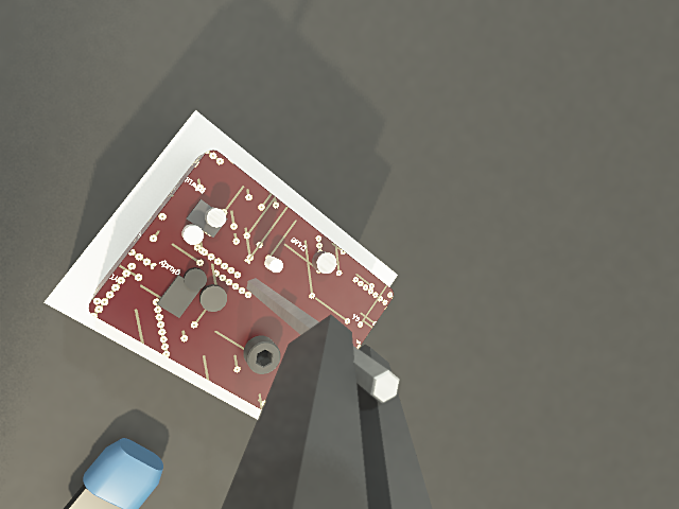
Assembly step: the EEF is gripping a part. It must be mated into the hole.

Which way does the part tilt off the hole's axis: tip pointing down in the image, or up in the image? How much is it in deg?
down, 1°

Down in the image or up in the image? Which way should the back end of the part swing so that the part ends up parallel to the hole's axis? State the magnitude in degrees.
down, 1°

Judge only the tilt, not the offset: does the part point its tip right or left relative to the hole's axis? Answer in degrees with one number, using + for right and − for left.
0

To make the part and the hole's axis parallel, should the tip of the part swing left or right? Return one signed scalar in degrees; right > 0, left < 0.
0

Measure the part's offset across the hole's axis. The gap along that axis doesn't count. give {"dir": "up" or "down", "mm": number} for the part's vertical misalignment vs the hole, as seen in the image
{"dir": "up", "mm": 24.0}

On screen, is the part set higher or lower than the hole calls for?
higher
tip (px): (253,285)
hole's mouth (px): (264,358)
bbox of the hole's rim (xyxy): [256, 350, 272, 366]
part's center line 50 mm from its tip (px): (312,330)
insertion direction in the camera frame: [-0.39, -0.13, 0.91]
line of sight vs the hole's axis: 24°
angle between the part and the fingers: 34°
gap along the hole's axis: 4.4 mm
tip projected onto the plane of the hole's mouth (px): (250,282)
